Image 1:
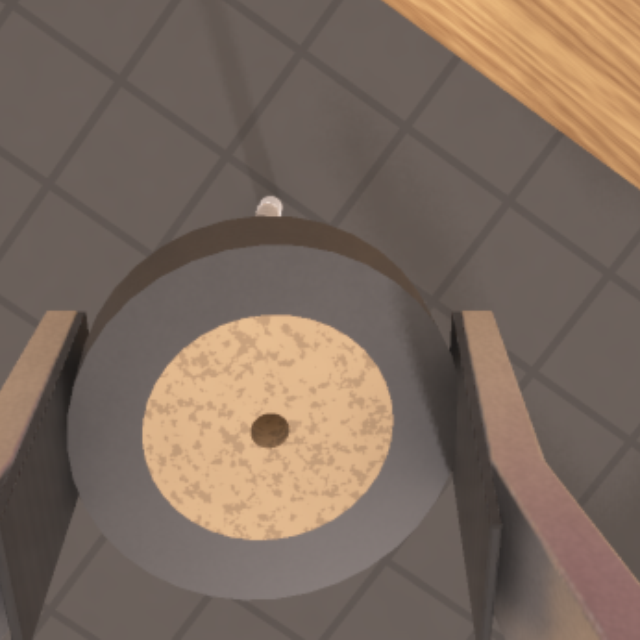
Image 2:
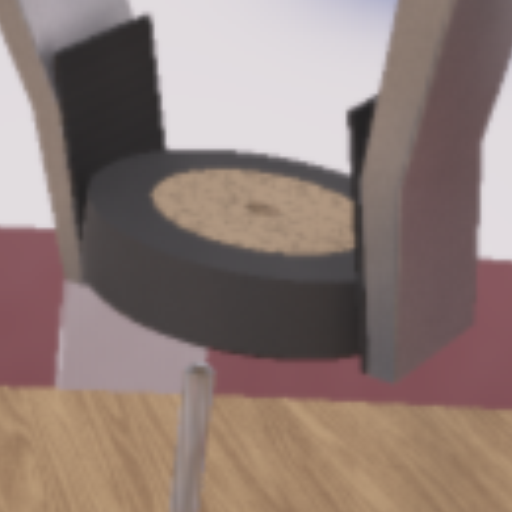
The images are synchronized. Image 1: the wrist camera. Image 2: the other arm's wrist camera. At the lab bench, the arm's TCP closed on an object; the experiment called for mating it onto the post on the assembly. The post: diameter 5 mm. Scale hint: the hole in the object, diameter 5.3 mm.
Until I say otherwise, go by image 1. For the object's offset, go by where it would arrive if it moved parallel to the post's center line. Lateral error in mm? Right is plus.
8.1 mm
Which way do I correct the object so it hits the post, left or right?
left
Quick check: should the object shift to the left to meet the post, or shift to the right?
It should shift to the left.
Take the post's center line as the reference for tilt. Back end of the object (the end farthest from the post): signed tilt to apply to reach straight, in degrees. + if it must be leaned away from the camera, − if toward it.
-4.1°
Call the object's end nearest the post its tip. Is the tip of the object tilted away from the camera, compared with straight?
No
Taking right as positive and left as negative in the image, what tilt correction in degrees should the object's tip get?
9.3°
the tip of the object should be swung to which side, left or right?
right
